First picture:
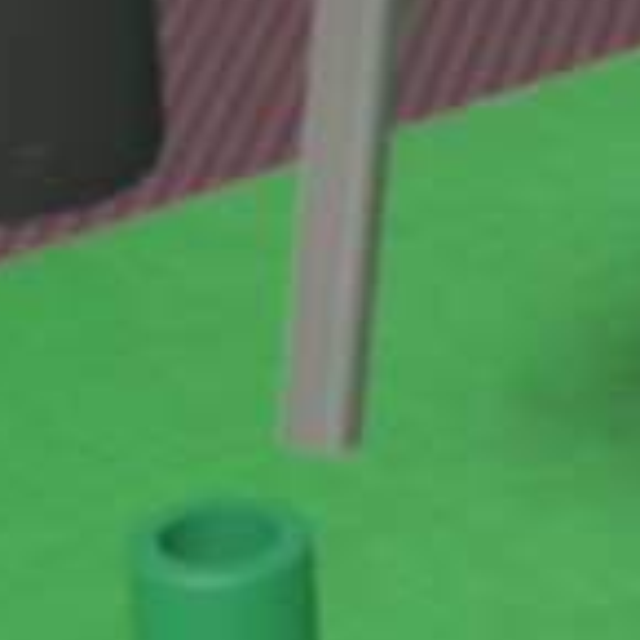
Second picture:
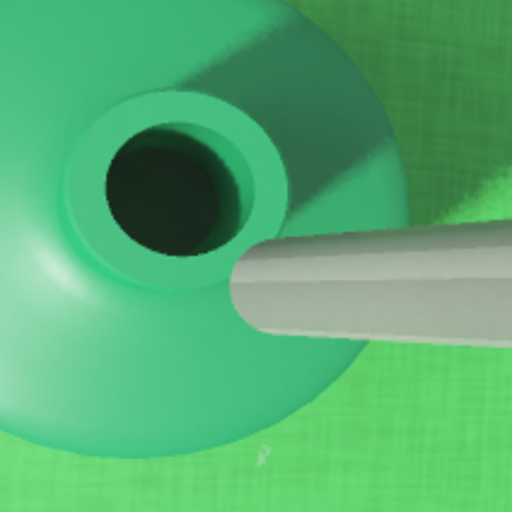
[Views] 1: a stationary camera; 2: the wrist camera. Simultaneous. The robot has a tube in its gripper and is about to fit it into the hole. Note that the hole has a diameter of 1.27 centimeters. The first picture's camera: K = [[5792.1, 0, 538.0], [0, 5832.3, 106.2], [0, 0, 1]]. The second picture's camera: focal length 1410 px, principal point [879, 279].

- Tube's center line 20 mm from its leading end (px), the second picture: [371, 285]
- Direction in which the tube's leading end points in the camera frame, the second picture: [-0.67, 0.01, 0.74]
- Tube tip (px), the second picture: [280, 286]
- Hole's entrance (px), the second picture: [181, 189]
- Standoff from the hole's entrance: 12.1 mm

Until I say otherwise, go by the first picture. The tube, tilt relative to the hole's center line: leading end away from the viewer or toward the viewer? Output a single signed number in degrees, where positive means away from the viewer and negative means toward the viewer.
-7
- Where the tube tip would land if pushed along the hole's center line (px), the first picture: [325, 544]
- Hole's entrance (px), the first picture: [218, 536]

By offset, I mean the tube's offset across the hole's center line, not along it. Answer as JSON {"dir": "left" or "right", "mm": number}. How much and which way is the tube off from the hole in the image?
{"dir": "right", "mm": 10.8}

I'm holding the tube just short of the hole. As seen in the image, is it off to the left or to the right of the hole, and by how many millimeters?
To the right, 10.8 mm

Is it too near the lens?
Yes

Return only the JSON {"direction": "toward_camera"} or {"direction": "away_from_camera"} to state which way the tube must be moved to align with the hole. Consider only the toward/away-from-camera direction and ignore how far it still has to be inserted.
{"direction": "away_from_camera"}
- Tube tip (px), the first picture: [318, 437]
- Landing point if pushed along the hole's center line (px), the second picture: [261, 285]
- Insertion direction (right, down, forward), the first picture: [0.04, 0.92, 0.40]
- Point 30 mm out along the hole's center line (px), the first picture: [198, 268]

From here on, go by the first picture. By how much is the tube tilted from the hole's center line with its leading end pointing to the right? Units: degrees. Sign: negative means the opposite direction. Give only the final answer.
-9

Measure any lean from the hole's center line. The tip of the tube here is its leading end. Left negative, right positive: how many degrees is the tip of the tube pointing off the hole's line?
-9°
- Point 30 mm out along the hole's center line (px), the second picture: [219, 167]
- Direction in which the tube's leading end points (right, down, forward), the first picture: [-0.10, 0.96, 0.27]
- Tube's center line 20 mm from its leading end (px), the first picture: [336, 247]
